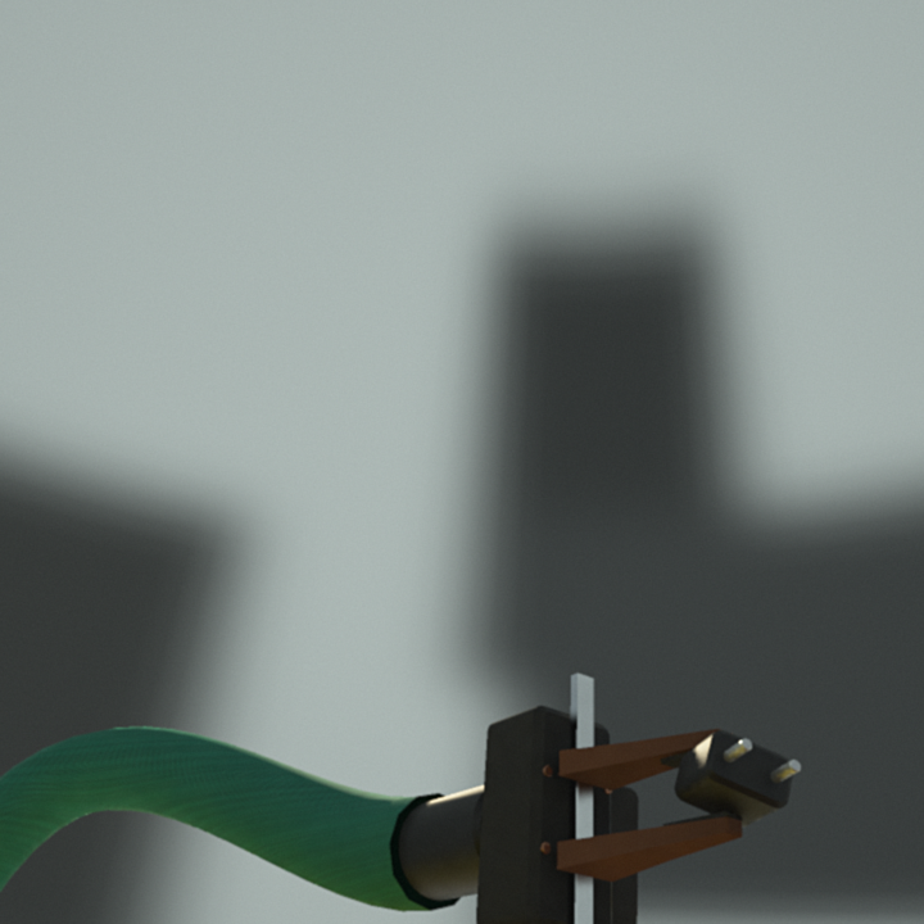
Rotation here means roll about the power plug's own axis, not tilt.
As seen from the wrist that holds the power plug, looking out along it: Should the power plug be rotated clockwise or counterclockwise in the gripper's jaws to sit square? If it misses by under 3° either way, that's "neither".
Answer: clockwise
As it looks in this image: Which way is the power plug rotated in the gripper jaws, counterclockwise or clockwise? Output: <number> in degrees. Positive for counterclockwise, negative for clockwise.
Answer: -17
